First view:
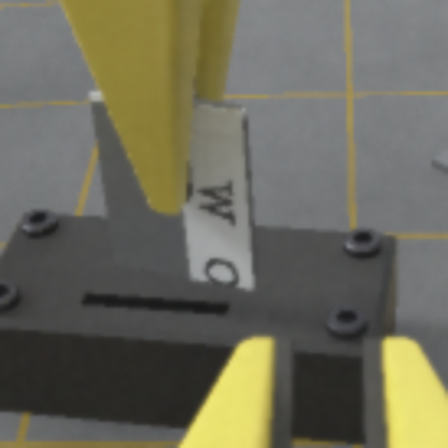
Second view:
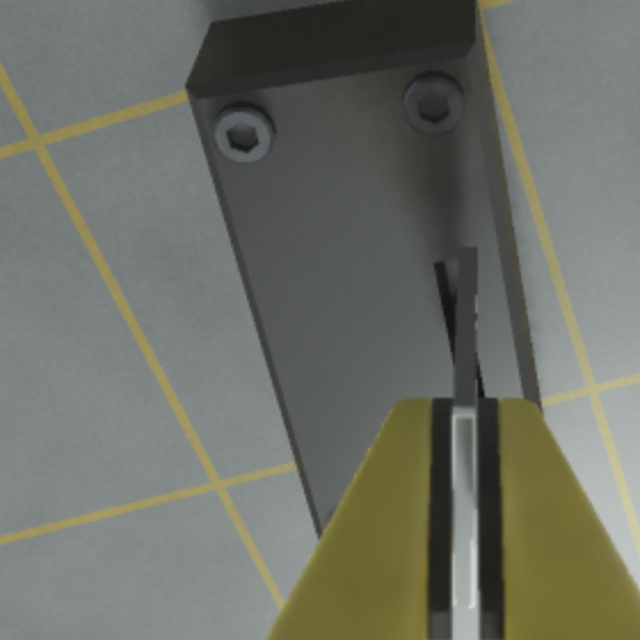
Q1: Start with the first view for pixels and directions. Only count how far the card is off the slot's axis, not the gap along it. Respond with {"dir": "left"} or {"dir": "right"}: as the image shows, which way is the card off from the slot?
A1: {"dir": "right"}

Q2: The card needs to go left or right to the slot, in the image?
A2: Left

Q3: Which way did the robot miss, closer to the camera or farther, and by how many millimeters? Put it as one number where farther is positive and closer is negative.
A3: -3.4 mm

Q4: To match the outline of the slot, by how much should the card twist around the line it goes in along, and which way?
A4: Anticlockwise, 9°.
